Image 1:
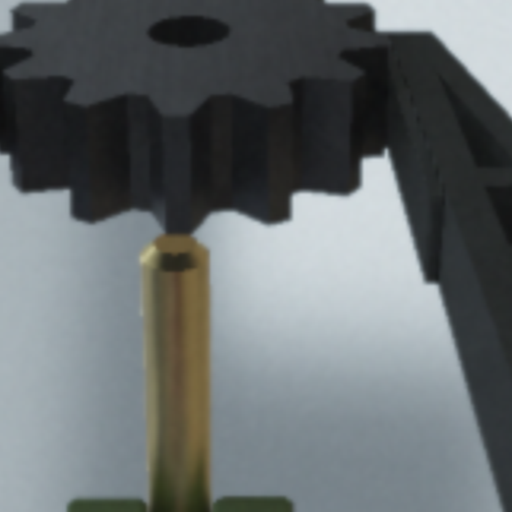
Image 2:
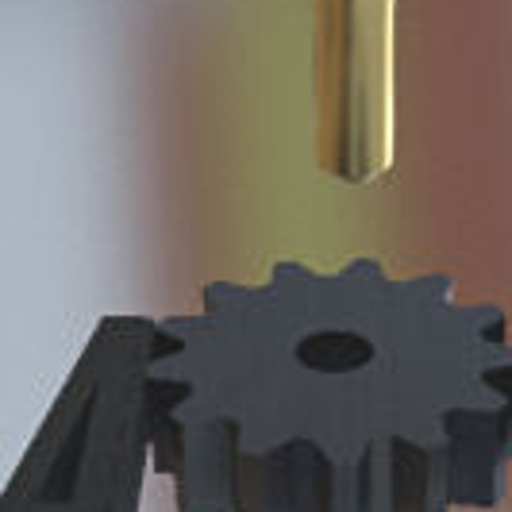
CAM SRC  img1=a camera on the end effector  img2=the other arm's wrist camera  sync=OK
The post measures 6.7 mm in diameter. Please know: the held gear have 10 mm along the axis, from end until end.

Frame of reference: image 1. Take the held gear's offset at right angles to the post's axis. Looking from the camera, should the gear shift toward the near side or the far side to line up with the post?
Far side
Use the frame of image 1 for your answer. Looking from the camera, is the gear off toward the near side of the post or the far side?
Near side
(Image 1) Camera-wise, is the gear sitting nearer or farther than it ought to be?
nearer
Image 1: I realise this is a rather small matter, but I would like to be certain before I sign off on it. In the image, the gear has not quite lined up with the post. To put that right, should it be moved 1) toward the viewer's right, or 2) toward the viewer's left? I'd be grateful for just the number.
2
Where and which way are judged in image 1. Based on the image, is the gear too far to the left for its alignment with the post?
No
